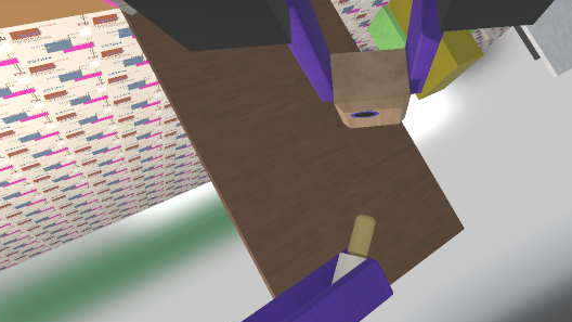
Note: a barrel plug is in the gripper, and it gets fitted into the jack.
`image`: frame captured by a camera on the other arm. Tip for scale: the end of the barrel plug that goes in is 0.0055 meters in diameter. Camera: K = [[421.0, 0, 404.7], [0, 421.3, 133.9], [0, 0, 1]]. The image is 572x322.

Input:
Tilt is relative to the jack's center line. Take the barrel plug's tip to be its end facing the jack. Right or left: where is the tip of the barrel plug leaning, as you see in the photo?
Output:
right
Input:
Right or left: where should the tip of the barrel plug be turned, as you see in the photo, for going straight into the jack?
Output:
left
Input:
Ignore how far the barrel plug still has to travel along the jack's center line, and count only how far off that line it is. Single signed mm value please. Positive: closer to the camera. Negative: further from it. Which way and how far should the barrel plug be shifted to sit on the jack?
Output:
4
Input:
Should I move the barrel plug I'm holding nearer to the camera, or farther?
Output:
I should move it nearer.
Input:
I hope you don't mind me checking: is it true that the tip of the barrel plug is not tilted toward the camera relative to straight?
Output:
Yes
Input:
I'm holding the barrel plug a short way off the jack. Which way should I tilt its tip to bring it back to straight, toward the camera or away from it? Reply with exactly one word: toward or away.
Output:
toward
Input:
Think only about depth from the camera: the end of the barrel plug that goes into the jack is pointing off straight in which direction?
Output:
Away from the camera
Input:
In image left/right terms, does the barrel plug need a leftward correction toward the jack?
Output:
No
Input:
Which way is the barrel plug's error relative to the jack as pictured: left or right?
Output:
Left
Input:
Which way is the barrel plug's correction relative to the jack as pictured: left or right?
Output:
Right
